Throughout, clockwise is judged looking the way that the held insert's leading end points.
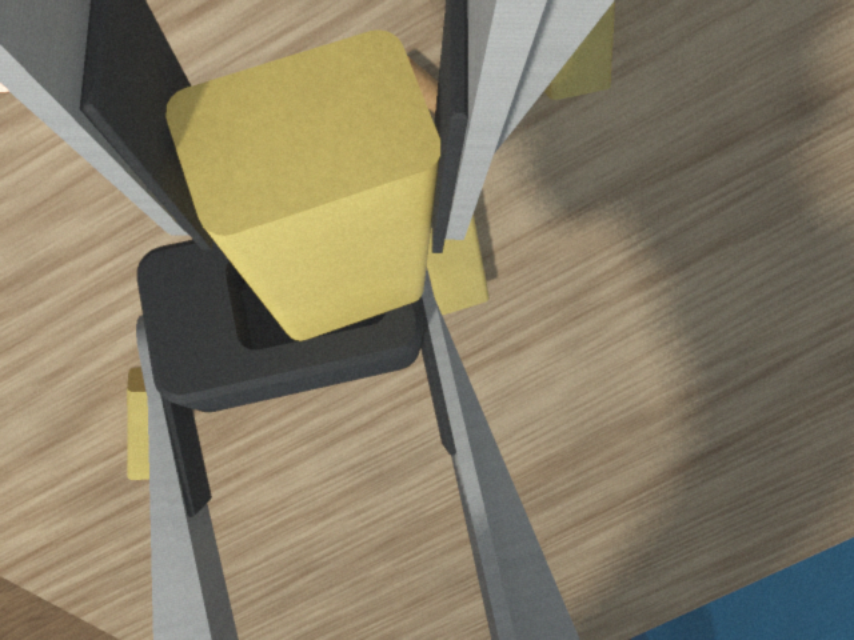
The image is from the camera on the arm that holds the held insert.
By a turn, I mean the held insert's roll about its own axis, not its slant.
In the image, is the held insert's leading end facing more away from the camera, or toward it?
Away
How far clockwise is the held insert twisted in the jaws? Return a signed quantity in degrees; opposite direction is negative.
-20
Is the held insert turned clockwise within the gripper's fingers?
No
